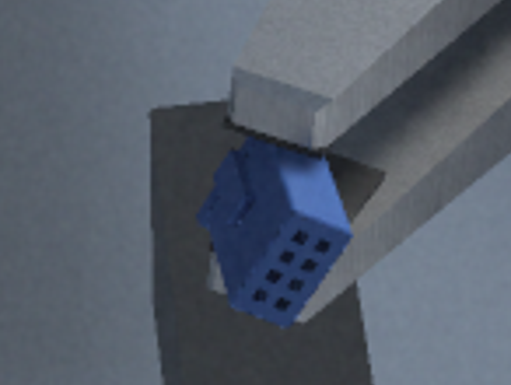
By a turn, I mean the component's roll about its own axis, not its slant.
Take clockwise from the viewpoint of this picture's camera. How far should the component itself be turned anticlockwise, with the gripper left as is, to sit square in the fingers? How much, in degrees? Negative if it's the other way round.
24.9

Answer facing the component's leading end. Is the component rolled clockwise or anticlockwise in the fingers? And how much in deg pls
24.9° clockwise

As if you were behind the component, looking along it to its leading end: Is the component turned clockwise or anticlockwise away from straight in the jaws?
anticlockwise

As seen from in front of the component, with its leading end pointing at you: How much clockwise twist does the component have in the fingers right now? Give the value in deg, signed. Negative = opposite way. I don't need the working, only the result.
24.9
